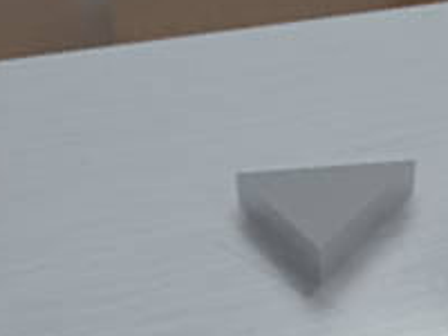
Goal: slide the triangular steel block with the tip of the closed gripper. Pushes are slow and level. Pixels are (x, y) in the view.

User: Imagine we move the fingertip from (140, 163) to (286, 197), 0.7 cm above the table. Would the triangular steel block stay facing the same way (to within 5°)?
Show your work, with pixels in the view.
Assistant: In the view, it goes mostly right.
The center of mass is at (324, 208).
The push's line passes through the center of mass.
Pushing right, through the center of mass, slides it with almost no turn.
Answer: Yes
